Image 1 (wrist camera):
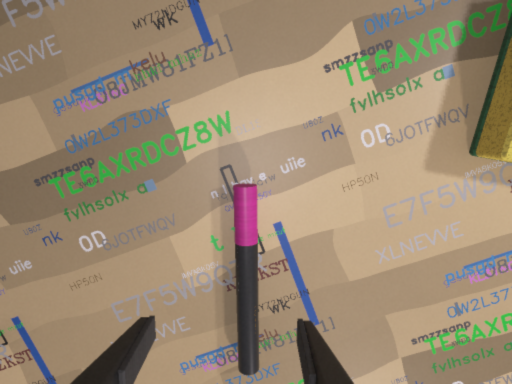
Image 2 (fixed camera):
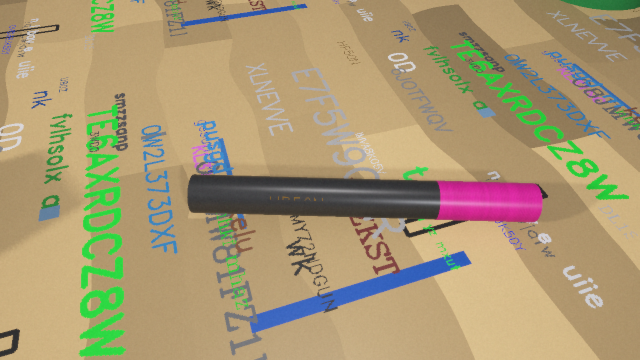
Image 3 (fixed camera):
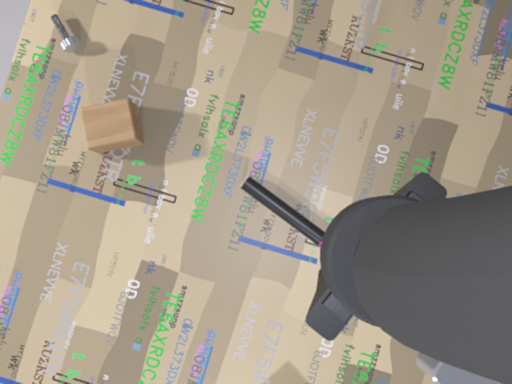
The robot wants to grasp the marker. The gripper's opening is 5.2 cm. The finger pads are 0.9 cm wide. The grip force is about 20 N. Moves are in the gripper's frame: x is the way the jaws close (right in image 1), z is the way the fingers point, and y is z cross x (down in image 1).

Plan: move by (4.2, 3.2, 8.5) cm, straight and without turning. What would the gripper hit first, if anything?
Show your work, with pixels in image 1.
Path of the gripper's tip: (226, 327) to (303, 293)
Height above the table: 11.3 cm to 2.9 cm
Nothing is in the way.
Answer: Nothing

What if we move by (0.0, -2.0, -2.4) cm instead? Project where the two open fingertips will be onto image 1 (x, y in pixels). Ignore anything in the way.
(126, 315) and (309, 319)
